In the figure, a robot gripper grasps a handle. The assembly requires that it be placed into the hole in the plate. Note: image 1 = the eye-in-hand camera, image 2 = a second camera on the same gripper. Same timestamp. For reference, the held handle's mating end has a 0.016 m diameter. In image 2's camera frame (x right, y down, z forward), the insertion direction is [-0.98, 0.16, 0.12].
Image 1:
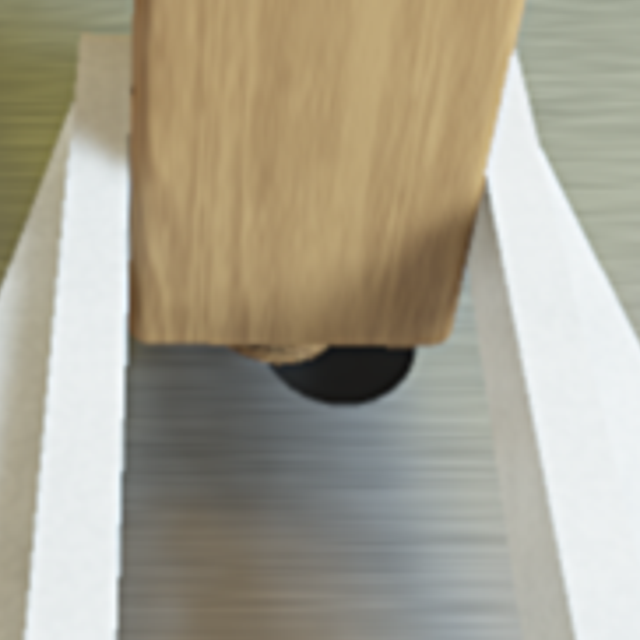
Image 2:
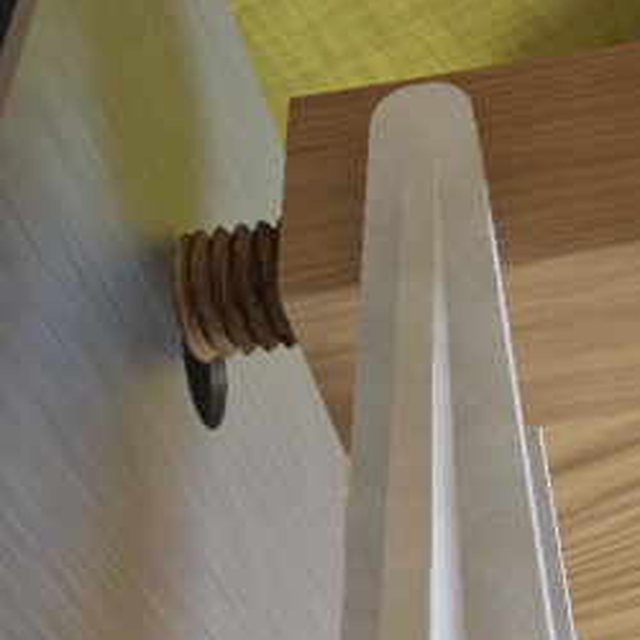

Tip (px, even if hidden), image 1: (274, 306)
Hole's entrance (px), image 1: (338, 338)
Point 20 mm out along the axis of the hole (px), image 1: (357, 221)
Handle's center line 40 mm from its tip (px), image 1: (302, 48)
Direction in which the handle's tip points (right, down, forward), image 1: [-0.05, 0.72, 0.69]
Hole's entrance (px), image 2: (205, 359)
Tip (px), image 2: (192, 297)
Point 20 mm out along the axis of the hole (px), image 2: (367, 334)
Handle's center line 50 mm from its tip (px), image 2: (609, 230)
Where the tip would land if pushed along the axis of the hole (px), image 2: (190, 297)
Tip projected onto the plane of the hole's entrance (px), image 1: (273, 307)
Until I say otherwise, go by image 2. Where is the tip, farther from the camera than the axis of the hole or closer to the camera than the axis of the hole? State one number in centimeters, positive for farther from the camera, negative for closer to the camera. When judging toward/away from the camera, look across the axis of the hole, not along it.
-0.24
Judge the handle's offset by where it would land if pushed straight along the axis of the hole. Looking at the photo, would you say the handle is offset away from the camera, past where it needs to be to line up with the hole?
No
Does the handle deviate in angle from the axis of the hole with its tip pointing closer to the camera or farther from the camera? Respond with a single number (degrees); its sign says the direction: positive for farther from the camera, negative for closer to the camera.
0
